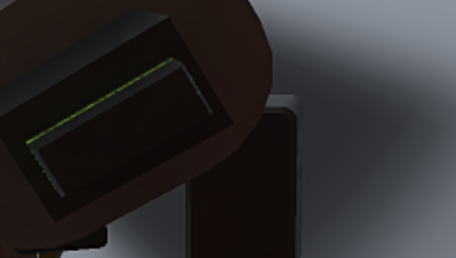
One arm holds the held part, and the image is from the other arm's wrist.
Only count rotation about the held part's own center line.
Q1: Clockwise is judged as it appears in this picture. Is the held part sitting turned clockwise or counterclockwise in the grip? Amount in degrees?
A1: counterclockwise, 26 degrees
